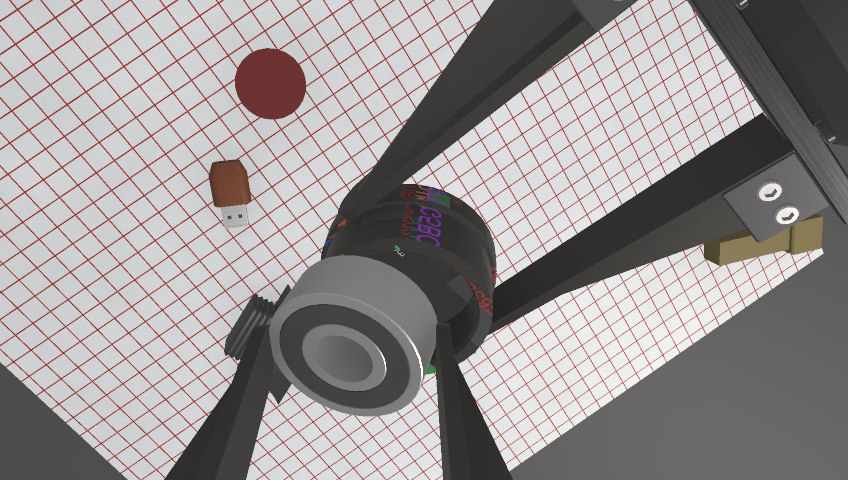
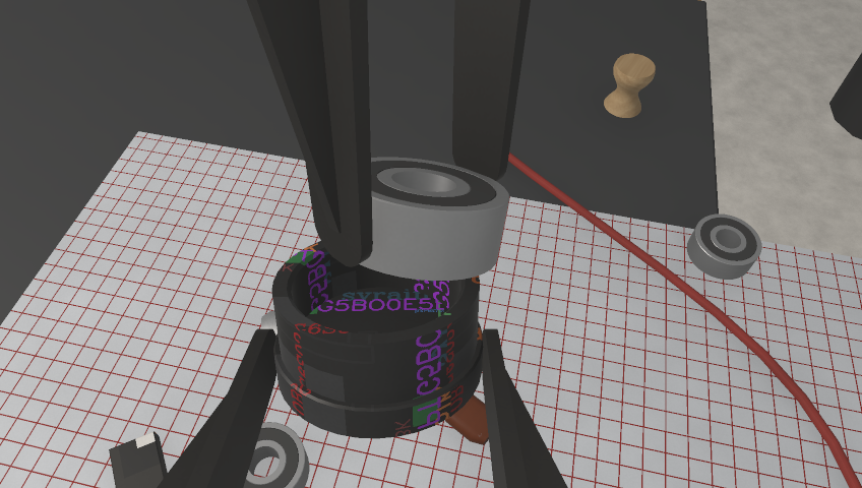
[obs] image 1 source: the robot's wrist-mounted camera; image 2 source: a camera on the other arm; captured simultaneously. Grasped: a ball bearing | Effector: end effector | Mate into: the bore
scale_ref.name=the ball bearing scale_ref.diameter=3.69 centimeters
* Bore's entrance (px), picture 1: [402, 312]
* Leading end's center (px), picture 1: [364, 318]
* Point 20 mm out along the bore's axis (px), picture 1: [394, 369]
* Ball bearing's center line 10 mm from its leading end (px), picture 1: [350, 345]
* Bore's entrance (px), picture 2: [376, 279]
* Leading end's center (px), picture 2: [415, 243]
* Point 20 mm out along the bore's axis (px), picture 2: [373, 197]
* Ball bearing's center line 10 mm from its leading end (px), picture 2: [421, 201]
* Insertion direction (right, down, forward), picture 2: [0.00, 0.87, 0.50]
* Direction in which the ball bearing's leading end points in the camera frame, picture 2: [-0.14, 0.92, 0.37]
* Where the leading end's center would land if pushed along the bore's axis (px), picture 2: [415, 269]
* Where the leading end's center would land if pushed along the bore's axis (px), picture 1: [368, 300]
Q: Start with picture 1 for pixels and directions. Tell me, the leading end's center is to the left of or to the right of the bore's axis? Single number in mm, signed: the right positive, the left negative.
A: -9.0
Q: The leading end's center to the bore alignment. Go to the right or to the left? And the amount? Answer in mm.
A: Right, 9.0 mm
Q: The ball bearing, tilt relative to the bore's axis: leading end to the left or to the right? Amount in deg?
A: Right, 11°
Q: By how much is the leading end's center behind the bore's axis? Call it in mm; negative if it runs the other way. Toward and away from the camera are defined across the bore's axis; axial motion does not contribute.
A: -2.1
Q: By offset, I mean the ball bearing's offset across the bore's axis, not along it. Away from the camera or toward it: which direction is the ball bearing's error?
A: Toward the camera.
